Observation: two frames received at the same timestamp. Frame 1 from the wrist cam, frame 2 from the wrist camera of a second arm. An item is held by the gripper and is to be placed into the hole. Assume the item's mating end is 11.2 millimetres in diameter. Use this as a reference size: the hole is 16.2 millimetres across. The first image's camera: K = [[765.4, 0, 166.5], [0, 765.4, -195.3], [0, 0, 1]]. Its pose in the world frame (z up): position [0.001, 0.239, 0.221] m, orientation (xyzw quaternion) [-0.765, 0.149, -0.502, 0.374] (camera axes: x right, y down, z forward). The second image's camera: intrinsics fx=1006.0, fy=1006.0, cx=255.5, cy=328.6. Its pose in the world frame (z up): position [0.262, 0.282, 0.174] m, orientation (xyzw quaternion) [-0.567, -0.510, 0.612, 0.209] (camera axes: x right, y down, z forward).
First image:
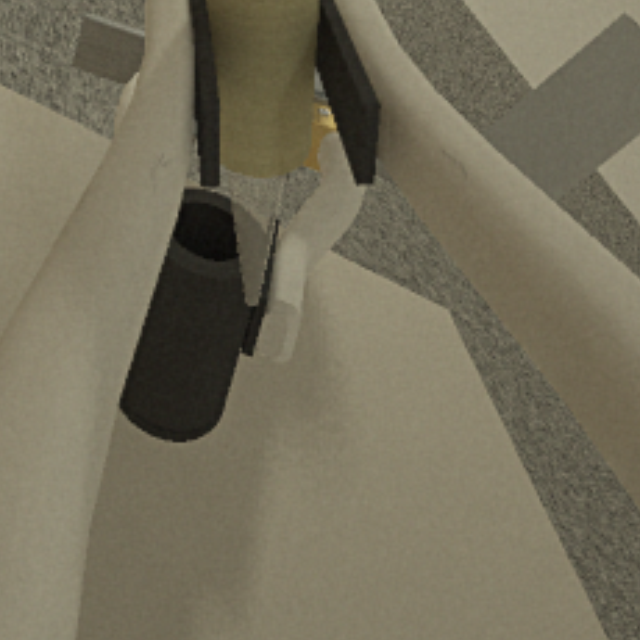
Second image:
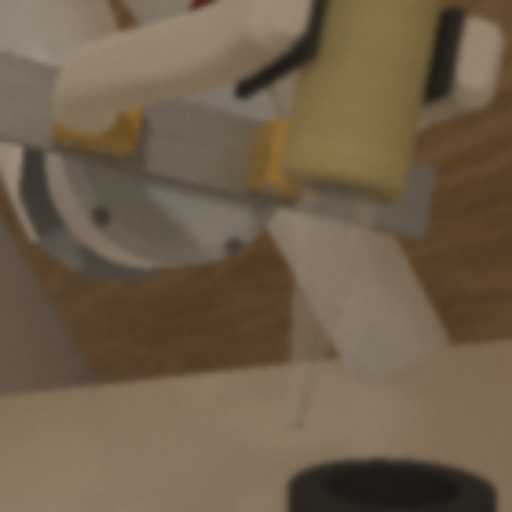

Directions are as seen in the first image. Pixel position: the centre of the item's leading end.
(251, 300)
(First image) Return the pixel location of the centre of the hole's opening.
(207, 230)
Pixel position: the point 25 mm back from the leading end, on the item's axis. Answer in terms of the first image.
(255, 183)
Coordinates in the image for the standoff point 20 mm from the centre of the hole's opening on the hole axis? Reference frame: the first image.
(231, 142)
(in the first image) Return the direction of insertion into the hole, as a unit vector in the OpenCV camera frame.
[-0.22, 0.96, 0.16]
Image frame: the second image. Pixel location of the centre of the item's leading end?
(294, 426)
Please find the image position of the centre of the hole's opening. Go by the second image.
(390, 486)
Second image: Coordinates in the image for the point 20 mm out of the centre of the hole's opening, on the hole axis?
(394, 322)
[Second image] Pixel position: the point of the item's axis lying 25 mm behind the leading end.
(329, 247)
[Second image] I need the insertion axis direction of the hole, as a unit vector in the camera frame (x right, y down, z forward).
[0.00, 0.99, 0.15]
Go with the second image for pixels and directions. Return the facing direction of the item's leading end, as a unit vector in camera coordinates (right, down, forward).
[-0.19, 0.98, -0.01]
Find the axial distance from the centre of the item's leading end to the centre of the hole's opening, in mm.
3.1
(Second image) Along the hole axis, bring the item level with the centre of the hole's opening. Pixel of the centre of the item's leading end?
(294, 448)
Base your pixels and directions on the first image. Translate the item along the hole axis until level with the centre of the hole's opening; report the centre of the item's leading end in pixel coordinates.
(247, 316)
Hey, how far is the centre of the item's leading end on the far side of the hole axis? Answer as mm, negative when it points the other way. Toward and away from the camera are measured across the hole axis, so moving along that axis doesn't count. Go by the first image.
-17.3
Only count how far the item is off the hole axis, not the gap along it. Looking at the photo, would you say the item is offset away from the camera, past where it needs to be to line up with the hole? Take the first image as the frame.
No
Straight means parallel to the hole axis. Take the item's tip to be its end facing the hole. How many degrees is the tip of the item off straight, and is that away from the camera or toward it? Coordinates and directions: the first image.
9°, away from the camera
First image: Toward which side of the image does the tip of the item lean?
Right
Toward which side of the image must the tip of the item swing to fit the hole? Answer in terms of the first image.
Left
